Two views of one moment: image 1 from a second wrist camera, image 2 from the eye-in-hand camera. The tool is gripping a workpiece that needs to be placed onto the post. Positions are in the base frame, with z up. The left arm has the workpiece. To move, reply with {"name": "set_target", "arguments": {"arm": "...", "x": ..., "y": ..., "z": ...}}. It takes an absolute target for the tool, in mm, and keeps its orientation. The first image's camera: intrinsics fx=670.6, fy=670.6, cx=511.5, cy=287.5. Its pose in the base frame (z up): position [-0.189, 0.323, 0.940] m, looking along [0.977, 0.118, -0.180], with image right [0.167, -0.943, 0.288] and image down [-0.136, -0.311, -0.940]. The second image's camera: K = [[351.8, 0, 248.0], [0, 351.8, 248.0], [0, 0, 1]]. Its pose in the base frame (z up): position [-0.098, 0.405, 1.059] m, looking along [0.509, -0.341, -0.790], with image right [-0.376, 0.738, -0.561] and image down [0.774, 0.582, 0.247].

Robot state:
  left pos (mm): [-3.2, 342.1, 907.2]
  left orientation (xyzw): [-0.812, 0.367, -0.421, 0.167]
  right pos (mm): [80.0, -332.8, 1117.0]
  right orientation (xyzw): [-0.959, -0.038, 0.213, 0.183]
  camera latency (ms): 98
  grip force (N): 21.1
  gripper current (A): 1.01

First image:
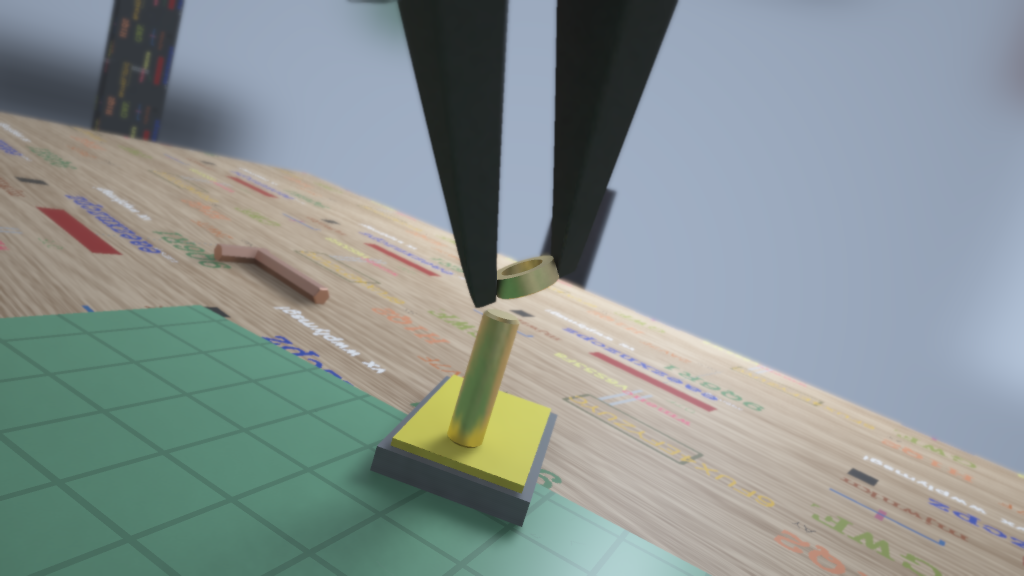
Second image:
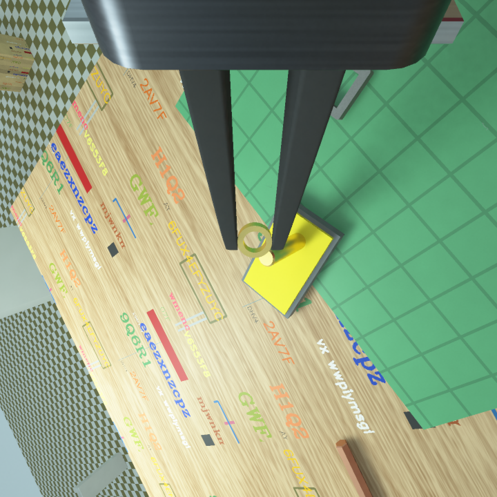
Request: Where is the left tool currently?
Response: [-3.2, 342.1, 907.2]

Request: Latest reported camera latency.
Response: 98 ms
